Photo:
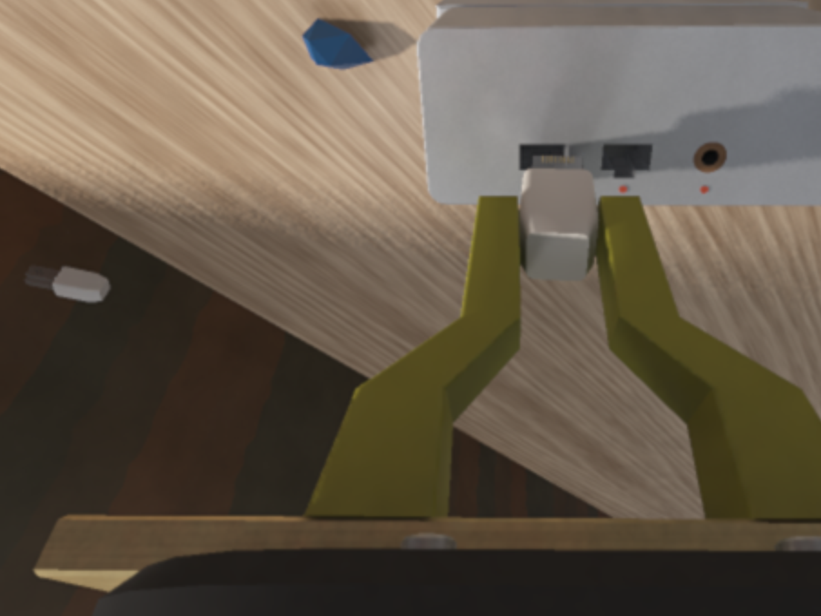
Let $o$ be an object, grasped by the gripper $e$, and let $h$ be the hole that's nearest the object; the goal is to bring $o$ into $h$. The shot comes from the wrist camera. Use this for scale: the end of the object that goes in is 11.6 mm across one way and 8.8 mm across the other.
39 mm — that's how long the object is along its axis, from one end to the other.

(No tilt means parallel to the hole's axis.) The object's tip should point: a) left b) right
a

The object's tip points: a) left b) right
b

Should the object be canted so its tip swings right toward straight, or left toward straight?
Left

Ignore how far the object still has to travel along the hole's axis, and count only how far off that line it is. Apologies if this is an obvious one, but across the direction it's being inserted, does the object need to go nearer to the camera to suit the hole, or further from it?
nearer

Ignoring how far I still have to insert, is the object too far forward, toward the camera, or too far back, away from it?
It's too far back.

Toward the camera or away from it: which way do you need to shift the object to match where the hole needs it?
Toward

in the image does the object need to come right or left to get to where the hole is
left

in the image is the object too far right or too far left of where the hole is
too far right
